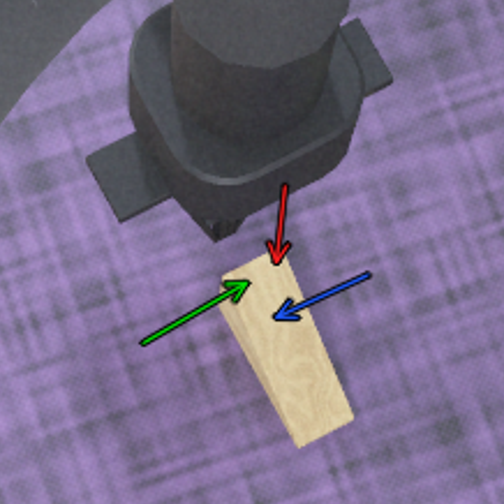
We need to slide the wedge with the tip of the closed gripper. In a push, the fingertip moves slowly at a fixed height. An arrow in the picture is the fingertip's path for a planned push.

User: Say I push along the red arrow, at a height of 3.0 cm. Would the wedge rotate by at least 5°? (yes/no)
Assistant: no
